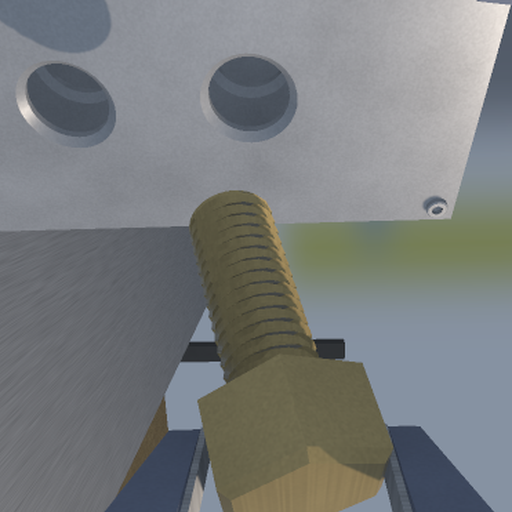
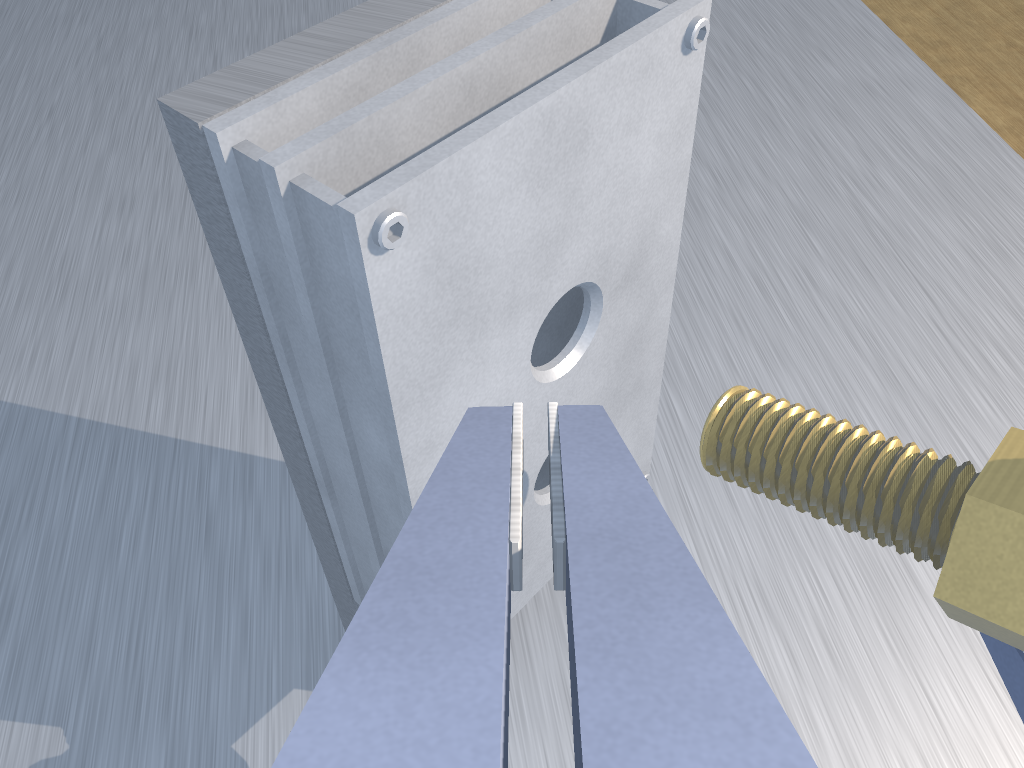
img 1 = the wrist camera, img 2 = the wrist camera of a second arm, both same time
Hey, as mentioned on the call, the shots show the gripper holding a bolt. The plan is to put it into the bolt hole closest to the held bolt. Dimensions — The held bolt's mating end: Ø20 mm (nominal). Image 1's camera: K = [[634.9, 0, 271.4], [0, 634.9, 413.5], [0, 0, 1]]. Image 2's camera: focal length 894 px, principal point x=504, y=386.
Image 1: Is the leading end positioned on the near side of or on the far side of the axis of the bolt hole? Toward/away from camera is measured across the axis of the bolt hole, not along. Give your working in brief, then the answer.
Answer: Image 1: leading end at x=229, y=221, bolt hole at x=248, y=100
Image 2: leading end at x=724, y=428, bolt hole at x=567, y=333
Let g be the gap along the axis, d the offset away from image 1's camera, and s the offset to the right in image 1
s ≈ -3.6 mm
In image 1 it looks 25.4 mm out along the axis: 0.58 g + 0.82 d + 0.01 s = 25.4
In image 2 it looks 37.8 mm out along the axis: 0.89 g + 0.32 d - 0.32 s = 37.8
Solving: g = 40.3 mm, d = 2.5 mm
Final answer: Far side

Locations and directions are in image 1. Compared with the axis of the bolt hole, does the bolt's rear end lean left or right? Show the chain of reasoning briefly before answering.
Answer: Leading end at x=229, y=221
50 mm back along its center line: x=281, y=404
If it were straight, that would be at x=221, y=410
The difference has a component of 60.0 px right
At about 5.13 px/mm, that's 60.0 / 5.13 = 11.7 mm
Its rear end leans asin(11.7 / 50) = 14° that way, so its leading end points left
Final answer: Right

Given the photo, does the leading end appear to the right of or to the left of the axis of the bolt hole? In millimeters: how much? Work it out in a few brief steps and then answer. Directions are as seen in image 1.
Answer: Leading end at x=229, y=221, bolt hole at x=248, y=100
Gap along the axis ≈ 40.2 mm
Pushed straight in, it lands at x=234, y=109
Its miss has a component of 13.9 px left
Scale that way ≈ 3.85 px/mm
Offset = 13.9 / 3.85 = 3.6 mm
Final answer: 3.6 mm left
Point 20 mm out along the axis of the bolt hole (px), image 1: x=247, y=153
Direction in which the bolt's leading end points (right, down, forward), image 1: [-0.23, -0.86, 0.46]
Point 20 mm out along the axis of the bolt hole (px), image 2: x=640, y=375
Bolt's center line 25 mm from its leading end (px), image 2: x=839, y=472
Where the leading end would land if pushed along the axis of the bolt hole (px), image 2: x=574, y=340
